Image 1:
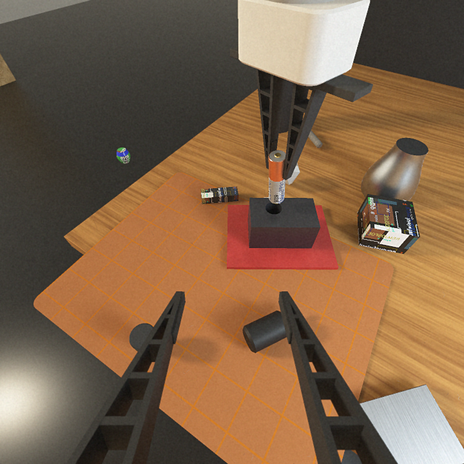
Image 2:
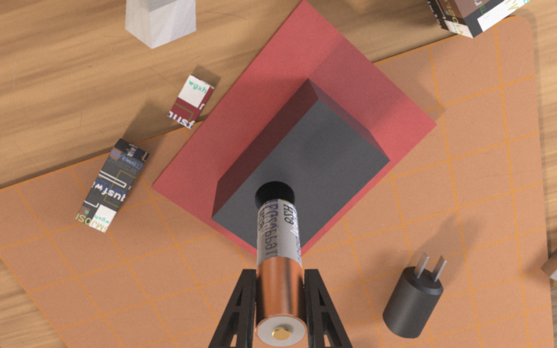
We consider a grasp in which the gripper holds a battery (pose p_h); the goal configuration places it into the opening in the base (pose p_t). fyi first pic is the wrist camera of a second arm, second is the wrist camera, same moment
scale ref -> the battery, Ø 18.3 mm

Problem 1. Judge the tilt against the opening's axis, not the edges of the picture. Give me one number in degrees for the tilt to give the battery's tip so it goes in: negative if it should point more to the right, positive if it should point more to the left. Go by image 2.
+2°
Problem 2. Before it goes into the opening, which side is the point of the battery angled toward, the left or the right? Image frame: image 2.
It's angled toward the right.
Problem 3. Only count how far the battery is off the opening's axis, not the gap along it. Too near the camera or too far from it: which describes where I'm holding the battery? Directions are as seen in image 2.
Too near the camera.
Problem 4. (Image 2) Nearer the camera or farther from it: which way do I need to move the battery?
Farther from it.
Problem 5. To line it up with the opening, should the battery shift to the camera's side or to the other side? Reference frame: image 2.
the other side
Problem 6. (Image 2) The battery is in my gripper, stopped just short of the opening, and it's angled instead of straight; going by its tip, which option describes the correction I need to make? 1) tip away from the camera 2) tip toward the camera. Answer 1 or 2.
1
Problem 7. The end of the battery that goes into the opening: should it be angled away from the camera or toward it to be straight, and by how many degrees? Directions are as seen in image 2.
Away from the camera, 8°
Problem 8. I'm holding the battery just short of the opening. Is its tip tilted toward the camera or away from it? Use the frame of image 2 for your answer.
Toward the camera.
